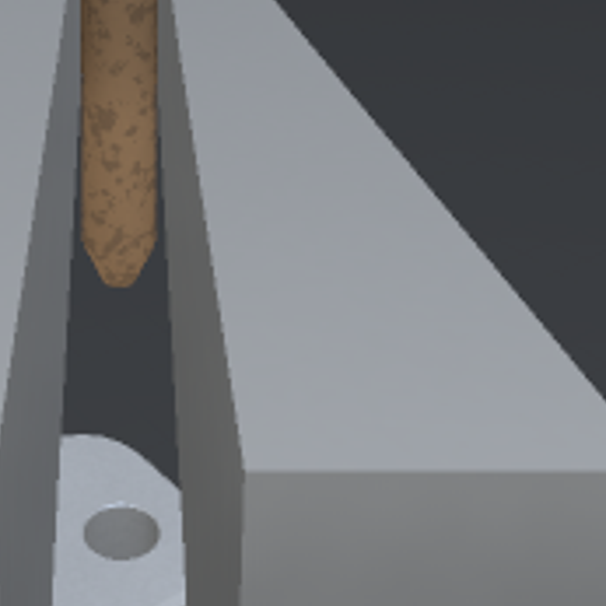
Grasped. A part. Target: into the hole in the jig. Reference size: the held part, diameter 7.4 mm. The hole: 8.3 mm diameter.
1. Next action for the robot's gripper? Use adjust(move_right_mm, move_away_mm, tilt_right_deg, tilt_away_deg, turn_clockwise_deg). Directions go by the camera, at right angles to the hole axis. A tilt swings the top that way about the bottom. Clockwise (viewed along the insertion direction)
adjust(0.3, -0.2, 0, 0, 0)
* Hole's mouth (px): (121, 531)
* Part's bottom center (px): (119, 277)
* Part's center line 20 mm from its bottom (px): (119, 99)
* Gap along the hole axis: 31.9 mm
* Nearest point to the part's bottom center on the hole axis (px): (121, 278)
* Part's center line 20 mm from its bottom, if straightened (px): (119, 100)
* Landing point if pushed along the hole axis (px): (119, 529)
